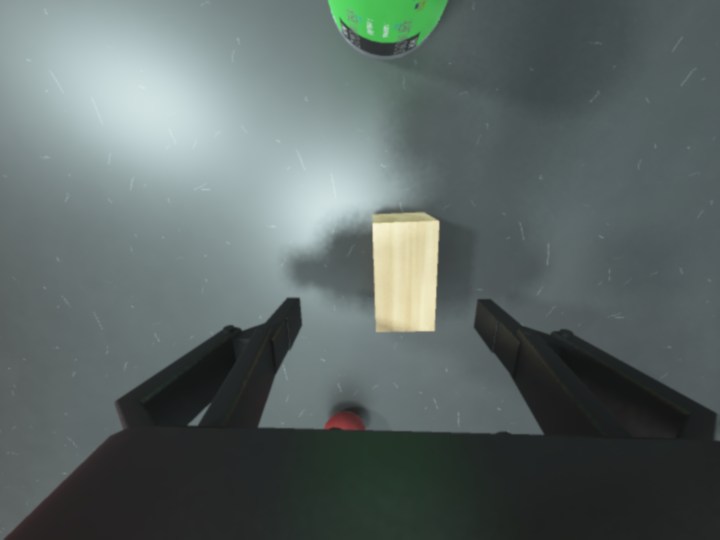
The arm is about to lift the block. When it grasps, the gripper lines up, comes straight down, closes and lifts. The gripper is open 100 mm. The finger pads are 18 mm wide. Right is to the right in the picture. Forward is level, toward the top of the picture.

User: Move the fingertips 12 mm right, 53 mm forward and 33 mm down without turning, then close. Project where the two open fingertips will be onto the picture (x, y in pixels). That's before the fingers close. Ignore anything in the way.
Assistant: [326, 213] and [486, 213]

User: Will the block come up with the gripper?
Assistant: Yes.

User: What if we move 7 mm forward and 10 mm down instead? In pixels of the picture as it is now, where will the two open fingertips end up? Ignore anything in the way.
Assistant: [304, 294] and [471, 295]

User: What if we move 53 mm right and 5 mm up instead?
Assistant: [392, 317] and [576, 318]

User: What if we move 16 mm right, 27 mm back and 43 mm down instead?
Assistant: [337, 318] and [470, 319]
